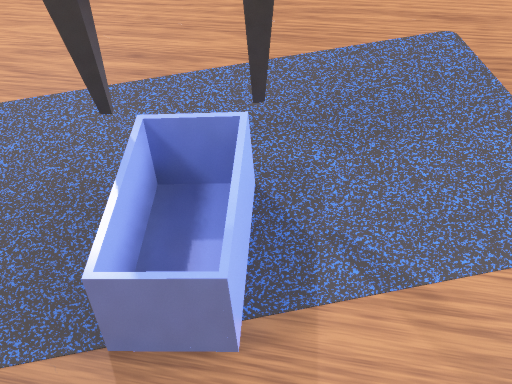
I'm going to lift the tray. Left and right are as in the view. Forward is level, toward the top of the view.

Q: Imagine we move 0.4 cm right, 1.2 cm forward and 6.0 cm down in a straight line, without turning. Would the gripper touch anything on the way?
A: Yes
